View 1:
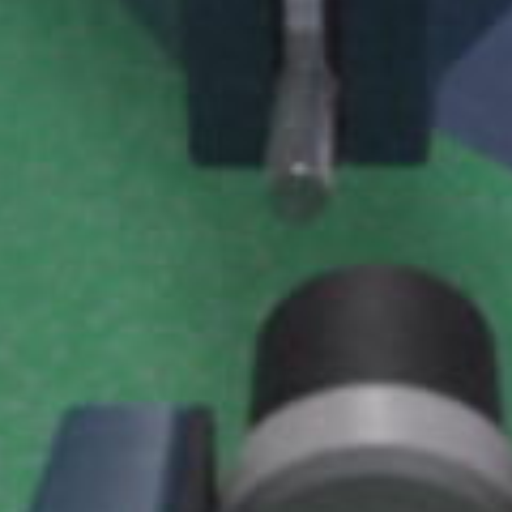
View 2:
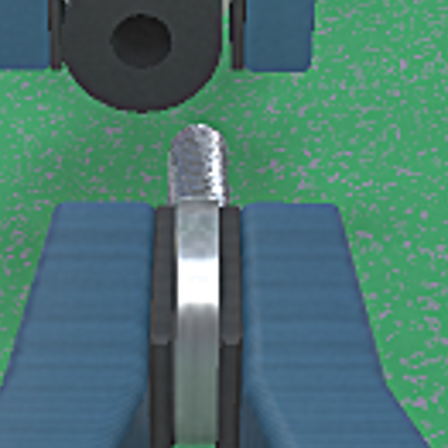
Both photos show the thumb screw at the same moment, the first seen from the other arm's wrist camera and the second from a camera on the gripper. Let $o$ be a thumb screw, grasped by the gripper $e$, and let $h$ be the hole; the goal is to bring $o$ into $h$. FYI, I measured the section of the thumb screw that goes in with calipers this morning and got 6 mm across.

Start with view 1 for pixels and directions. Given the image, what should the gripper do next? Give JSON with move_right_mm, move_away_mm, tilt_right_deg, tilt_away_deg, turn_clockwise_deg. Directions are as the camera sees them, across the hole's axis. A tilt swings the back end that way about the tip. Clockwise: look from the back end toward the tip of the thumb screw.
{"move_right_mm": 6.8, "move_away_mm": -0.1, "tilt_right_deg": 0, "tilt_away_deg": 0, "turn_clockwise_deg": 0}
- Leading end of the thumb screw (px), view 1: [298, 197]
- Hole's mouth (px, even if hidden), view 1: [375, 364]
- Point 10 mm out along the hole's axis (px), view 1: [375, 289]
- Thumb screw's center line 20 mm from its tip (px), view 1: [305, 88]
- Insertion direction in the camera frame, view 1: [0.01, 0.44, -0.90]
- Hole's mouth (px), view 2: [141, 41]
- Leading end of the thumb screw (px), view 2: [198, 149]
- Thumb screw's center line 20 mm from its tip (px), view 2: [196, 267]
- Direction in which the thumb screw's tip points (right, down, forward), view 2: [-0.03, -0.35, 0.93]
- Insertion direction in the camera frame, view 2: [-0.03, -0.35, 0.93]
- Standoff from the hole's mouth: 24 mm
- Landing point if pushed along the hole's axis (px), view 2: [199, 40]
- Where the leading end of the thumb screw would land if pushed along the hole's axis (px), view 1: [287, 363]
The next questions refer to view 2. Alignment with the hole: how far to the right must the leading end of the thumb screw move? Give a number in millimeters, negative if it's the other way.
-7
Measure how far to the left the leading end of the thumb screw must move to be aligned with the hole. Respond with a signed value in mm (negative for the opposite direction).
7
